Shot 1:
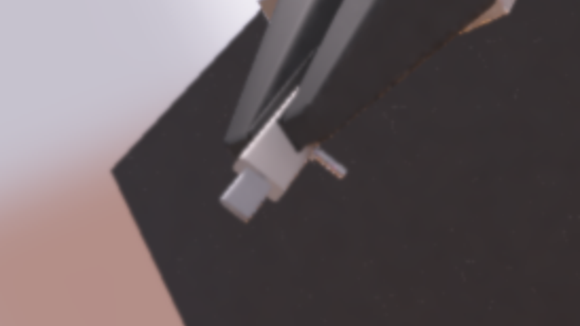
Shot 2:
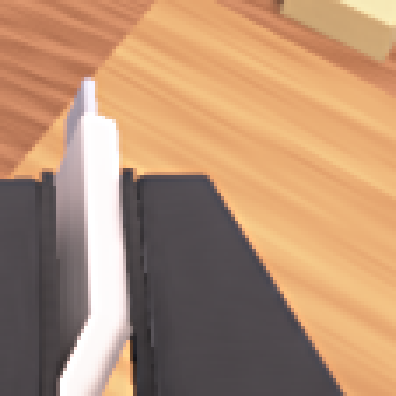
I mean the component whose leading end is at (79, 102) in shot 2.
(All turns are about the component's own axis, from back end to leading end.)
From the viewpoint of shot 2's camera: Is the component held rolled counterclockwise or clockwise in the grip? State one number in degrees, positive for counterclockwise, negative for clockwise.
-23
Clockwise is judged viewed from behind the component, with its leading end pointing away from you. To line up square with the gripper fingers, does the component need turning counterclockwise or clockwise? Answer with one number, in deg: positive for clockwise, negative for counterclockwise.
-23
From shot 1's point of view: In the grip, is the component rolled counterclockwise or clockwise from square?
counterclockwise
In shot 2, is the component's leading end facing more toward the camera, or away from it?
away
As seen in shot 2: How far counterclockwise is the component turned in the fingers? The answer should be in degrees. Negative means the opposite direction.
-23
